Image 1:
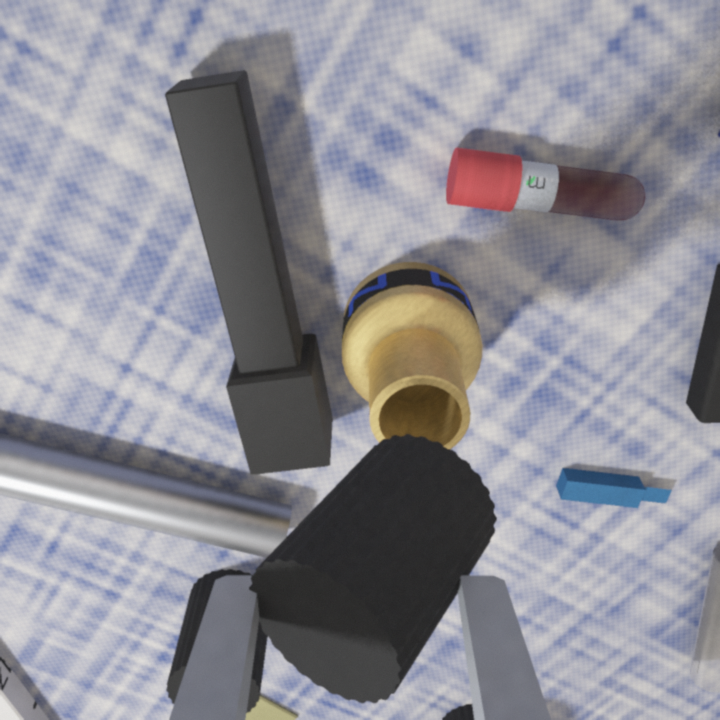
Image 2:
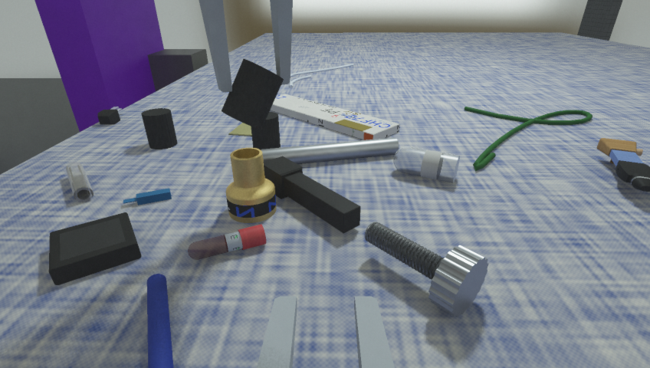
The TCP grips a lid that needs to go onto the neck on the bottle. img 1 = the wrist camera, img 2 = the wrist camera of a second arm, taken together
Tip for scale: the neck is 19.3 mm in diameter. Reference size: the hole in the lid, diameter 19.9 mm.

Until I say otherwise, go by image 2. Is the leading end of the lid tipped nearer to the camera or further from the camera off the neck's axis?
nearer
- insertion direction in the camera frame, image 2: [0.00, 0.88, 0.48]

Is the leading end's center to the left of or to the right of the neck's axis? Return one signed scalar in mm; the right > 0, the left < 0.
-0.4
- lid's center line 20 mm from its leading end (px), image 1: (365, 576)
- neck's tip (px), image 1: (420, 419)

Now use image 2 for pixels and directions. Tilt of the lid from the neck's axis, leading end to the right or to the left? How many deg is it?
29.5° left

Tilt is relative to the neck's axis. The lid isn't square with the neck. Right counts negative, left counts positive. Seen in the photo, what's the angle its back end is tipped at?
-29.5°
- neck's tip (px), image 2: (246, 153)
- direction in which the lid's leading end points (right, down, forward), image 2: [-0.43, 0.89, 0.15]

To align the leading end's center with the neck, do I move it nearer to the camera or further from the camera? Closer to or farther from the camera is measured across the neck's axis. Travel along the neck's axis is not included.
nearer

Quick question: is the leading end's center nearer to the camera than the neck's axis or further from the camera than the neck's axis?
further
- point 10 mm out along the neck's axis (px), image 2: (244, 137)
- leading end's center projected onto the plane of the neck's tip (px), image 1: (418, 428)
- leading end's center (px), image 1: (427, 497)
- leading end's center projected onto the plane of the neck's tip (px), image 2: (245, 152)
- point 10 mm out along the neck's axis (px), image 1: (424, 451)
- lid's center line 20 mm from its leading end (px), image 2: (255, 88)
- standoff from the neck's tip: 20.0 mm
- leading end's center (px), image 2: (241, 120)
